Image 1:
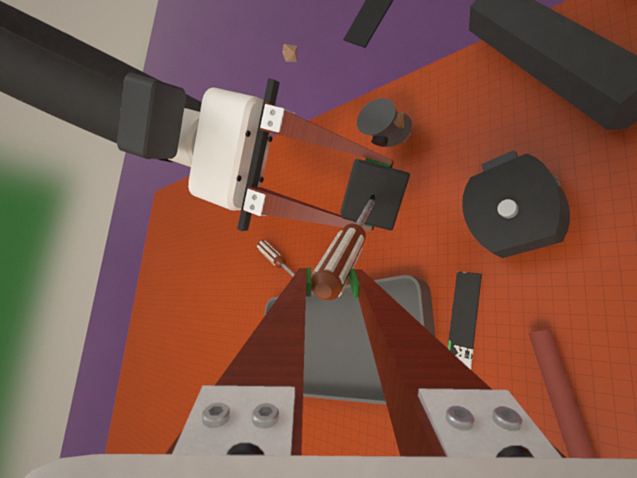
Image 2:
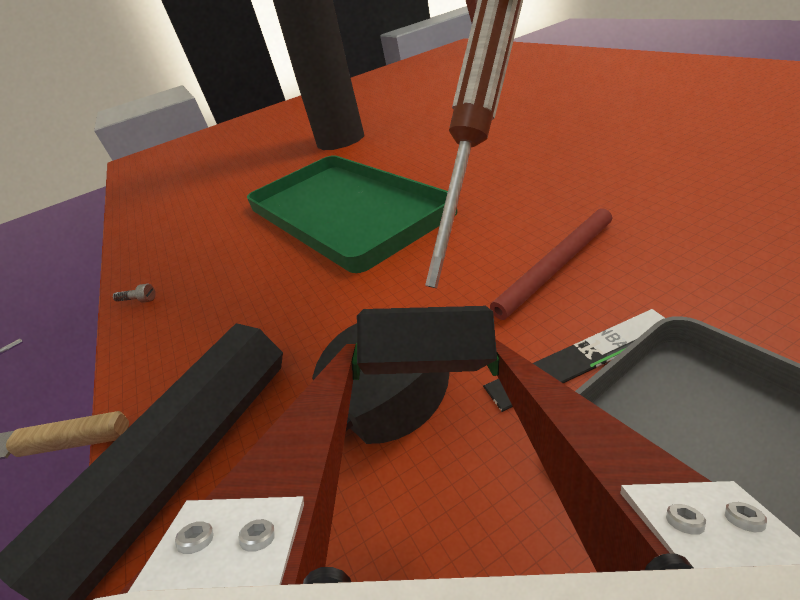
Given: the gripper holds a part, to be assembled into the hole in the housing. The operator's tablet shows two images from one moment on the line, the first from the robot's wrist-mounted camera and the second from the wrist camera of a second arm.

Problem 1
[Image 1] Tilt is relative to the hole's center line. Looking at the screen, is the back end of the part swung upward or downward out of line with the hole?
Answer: downward
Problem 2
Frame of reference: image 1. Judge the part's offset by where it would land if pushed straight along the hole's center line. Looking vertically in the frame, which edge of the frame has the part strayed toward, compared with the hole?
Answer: The bottom edge
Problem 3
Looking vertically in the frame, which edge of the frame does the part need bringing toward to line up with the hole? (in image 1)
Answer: The top edge
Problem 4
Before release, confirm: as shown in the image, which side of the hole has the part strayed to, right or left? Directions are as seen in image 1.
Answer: Left
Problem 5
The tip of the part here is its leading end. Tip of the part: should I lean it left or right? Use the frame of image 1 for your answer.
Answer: Left.
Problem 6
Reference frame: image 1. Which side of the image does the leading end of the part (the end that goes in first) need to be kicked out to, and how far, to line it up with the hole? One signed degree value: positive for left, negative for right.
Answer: 19°
